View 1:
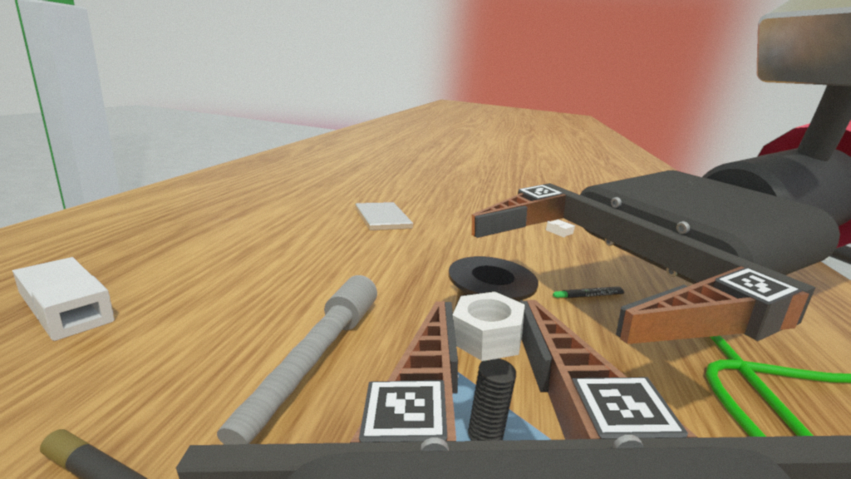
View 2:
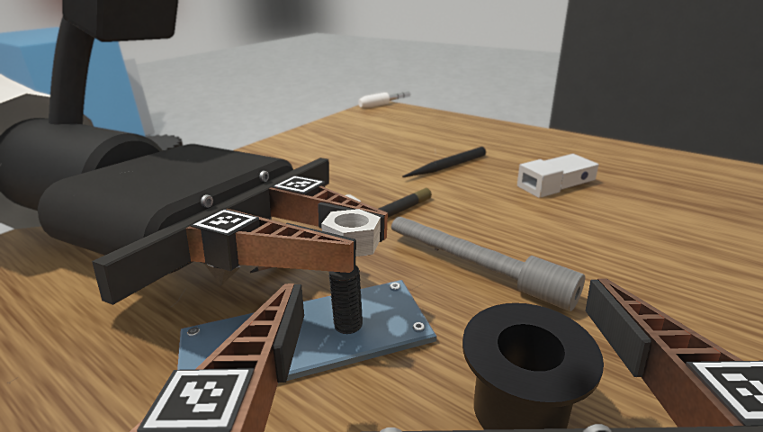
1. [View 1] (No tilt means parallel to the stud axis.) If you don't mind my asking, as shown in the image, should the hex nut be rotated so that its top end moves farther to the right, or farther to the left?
Its top end should move 6° farther to the right.

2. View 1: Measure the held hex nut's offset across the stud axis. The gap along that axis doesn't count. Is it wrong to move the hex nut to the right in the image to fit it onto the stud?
No

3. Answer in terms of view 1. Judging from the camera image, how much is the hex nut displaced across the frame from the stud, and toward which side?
4.4 mm toward the left

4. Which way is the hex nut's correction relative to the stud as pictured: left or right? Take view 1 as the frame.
Right
